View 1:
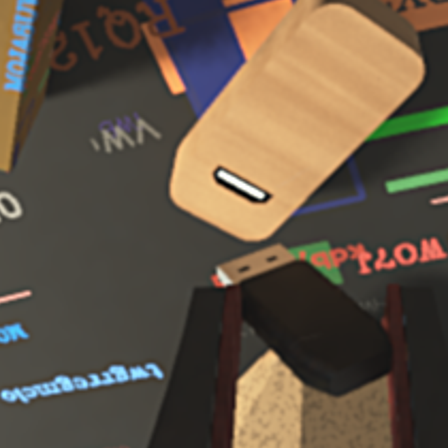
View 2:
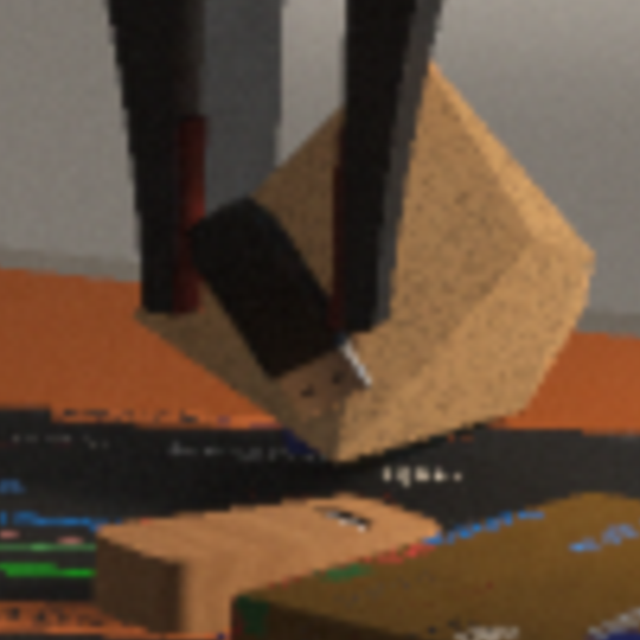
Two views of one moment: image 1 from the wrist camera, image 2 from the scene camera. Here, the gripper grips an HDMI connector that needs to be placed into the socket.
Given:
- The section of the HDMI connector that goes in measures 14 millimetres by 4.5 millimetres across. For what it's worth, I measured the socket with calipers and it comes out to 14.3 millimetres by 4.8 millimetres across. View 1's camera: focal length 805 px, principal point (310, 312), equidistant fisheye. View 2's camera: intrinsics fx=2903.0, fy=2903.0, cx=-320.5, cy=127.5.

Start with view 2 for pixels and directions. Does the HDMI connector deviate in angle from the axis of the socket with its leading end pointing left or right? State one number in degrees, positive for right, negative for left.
34
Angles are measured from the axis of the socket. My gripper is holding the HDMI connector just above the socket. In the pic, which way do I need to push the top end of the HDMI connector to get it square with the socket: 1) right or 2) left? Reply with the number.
1
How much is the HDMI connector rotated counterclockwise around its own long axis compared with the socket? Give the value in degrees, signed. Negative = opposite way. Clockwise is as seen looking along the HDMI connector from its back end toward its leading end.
37
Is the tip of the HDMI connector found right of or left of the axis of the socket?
Left
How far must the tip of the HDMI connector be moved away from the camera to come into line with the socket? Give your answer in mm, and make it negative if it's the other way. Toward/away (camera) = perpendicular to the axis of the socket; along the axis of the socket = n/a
-3.4
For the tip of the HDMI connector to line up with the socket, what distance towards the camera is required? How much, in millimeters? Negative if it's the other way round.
3.4
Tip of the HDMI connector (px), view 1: (249, 264)
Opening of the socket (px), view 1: (240, 187)
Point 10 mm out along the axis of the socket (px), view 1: (237, 217)
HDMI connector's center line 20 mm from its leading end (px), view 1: (300, 312)
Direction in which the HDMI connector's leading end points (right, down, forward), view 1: [-0.51, -0.49, 0.71]
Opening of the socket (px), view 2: (347, 517)
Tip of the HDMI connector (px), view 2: (338, 399)
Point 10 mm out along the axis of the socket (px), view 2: (348, 462)
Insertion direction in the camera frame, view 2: [0.00, 0.99, 0.11]
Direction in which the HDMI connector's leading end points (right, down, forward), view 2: [0.55, 0.83, 0.03]
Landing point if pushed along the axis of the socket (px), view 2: (335, 512)
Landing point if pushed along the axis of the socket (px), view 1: (254, 197)
